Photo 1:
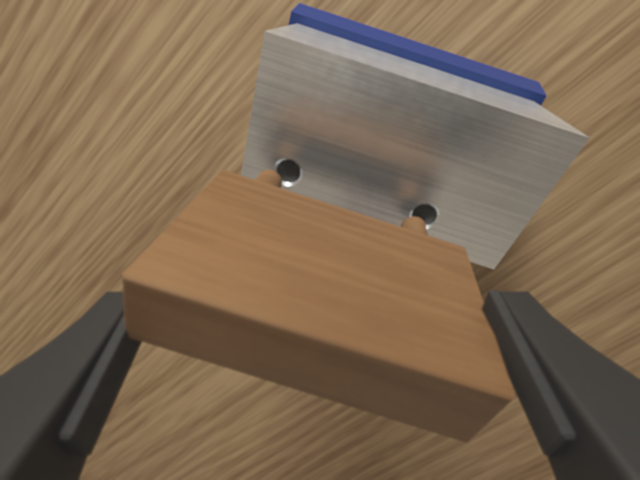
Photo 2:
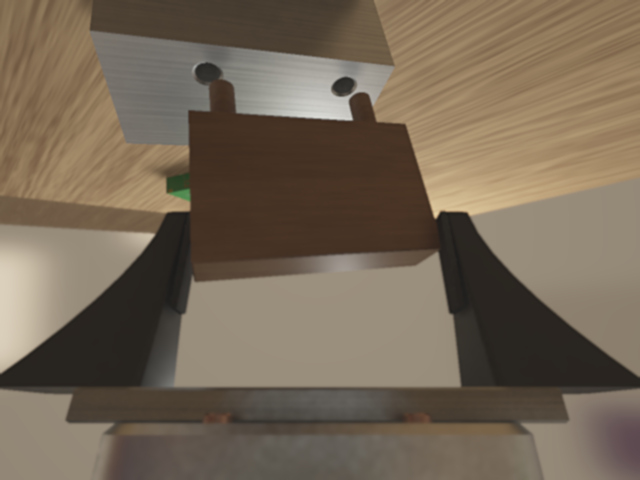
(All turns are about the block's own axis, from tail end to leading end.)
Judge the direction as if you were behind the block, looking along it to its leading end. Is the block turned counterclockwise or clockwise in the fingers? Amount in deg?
clockwise, 15°

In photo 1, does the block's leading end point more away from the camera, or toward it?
away

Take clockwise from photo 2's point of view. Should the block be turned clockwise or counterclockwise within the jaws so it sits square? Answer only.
counterclockwise

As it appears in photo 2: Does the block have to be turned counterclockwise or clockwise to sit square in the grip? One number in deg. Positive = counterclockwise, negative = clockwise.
15
